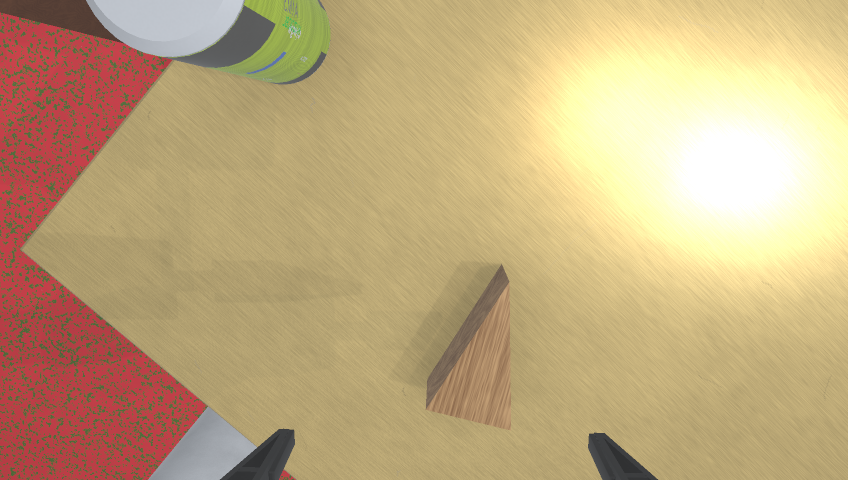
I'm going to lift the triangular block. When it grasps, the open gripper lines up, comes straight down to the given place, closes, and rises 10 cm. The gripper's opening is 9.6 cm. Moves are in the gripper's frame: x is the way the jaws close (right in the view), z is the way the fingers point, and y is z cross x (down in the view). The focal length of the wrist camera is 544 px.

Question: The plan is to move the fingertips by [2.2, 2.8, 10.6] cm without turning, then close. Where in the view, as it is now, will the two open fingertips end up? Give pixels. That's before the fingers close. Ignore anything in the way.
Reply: [392, 371] and [574, 372]

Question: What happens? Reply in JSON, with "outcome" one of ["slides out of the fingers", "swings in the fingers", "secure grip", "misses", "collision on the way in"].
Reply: {"outcome": "misses"}
